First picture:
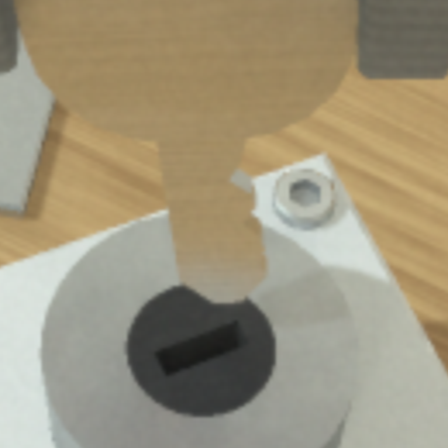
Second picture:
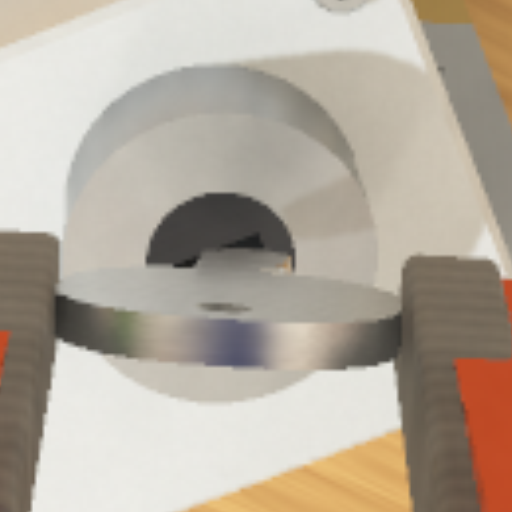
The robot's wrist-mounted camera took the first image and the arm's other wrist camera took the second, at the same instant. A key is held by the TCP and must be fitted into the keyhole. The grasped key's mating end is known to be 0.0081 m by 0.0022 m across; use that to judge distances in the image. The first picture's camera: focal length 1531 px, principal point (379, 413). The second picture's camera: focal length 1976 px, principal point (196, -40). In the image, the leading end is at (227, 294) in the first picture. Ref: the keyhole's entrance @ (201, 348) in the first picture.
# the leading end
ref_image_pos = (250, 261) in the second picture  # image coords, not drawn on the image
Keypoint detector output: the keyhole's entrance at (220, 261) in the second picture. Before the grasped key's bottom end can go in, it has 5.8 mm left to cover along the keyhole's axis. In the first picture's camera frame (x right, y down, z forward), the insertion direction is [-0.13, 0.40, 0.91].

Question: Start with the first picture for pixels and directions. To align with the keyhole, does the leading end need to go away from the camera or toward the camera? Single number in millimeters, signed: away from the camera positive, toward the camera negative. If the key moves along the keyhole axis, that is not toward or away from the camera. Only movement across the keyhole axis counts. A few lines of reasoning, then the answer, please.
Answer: The first picture: leading end at (227, 294), keyhole at (201, 348)
The second picture: leading end at (250, 261), keyhole at (220, 261)
Let g be the gap along the axis, d the offset away from the first picture's camera, and s the offset to the right in the first picture
s ≈ 2.0 mm
In the first picture it looks 5.1 mm out along the axis: 0.44 g + 0.9 d - 0.01 s = 5.1
In the second picture it looks 0.4 mm out along the axis: 0.43 g - 0.88 d + 0.22 s = 0.4
Solving: g = 5.8 mm, d = 2.9 mm
So: -2.9
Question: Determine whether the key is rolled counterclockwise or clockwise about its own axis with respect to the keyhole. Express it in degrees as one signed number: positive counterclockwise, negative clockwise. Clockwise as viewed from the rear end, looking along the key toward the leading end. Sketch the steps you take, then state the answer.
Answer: Across its leading end, its midline runs from (214, 294) to (241, 293)
Matched to the keyhole, that would run from (215, 298) to (239, 289)
So it's rolled about 25° clockwise
So: -25
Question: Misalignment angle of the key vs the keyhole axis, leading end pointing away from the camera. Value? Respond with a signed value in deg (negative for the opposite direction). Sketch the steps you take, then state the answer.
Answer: Leading end at (227, 294)
20 mm back along its center line: (204, 118)
If it were straight, that would be at (238, 175)
The difference has a component of 60.9 px away from the camera
At about 10.5 px/mm, that's 60.9 / 10.5 = 5.8 mm
Its rear end leans asin(5.8 / 20) = 17° that way, so its leading end points toward the camera
So: -17
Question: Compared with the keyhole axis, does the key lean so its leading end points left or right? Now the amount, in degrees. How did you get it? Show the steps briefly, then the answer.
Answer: Leading end at (227, 294)
20 mm back along its center line: (204, 118)
If it were straight, that would be at (238, 175)
The difference has a component of 38.7 px left
At about 12.51 px/mm, that's 38.7 / 12.51 = 3.1 mm
Its rear end leans asin(3.1 / 20) = 9° that way, so its leading end points right
So: 9° right
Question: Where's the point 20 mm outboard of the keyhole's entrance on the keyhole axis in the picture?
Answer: (208, 241)
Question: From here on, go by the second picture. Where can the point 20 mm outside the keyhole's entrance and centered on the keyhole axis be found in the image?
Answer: (234, 362)
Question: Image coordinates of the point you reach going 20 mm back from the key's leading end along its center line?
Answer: (237, 292)
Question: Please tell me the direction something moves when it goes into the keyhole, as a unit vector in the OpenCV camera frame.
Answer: [-0.05, -0.28, 0.96]
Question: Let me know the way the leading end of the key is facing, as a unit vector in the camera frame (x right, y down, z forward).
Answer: [0.08, 0.03, 1.00]
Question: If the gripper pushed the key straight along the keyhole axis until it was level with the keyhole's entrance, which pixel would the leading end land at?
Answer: (245, 234)
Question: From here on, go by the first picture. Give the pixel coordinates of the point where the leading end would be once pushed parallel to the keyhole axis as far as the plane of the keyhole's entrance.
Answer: (225, 322)
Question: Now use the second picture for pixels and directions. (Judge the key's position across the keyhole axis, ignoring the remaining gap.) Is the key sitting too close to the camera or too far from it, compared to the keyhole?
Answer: Too close
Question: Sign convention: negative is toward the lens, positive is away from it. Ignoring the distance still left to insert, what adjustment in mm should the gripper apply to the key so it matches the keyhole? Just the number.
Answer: 2.3
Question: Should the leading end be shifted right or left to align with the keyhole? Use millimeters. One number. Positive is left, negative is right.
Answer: 2.7
